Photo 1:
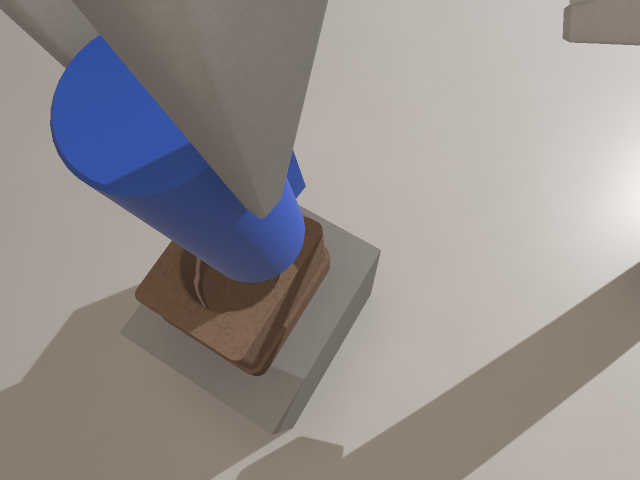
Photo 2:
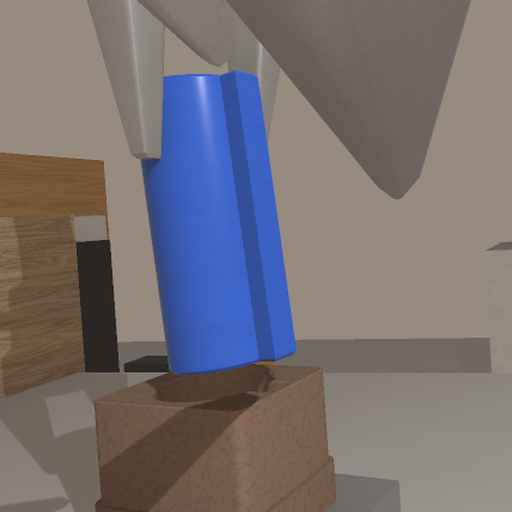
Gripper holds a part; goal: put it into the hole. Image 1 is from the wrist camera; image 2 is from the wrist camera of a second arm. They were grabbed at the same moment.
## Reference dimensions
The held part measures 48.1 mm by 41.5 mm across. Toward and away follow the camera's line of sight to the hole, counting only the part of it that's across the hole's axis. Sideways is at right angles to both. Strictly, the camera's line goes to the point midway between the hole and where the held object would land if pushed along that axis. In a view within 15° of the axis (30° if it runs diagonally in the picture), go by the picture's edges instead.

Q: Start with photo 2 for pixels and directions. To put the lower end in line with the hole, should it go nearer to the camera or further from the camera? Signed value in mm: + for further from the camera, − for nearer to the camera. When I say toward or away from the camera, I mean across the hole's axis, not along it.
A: 13.1
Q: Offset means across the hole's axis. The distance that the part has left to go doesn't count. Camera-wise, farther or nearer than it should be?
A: Nearer
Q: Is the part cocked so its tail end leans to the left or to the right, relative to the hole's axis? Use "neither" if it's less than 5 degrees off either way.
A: neither
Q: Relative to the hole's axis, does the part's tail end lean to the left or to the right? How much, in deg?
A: 3.7 degrees left
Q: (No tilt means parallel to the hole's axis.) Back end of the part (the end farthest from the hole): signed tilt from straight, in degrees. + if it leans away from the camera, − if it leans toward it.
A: 3.8°
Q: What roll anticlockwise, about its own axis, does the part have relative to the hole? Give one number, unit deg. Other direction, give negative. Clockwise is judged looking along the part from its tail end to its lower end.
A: -6.6
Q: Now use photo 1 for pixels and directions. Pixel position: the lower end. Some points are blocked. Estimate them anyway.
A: [254, 232]
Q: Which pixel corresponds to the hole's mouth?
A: [229, 260]
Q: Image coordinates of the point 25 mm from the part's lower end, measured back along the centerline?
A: [238, 213]
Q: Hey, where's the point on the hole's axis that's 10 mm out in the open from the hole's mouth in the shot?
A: [224, 253]
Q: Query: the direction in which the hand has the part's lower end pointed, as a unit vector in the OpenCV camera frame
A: [0.10, 0.25, 0.96]
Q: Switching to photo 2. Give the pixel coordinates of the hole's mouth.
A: [214, 382]
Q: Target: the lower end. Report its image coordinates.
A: [230, 360]
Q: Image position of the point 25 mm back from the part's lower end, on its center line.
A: [221, 293]
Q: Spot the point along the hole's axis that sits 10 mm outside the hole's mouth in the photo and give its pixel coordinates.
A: [213, 357]
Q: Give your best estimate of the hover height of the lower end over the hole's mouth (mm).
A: 10.9
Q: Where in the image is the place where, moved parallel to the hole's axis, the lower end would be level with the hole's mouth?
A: [232, 389]
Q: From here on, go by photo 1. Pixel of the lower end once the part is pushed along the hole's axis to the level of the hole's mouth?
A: [258, 241]
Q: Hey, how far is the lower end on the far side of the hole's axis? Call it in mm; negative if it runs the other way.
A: 0.9
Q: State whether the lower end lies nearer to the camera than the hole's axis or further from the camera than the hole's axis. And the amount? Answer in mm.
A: 0.9 mm further
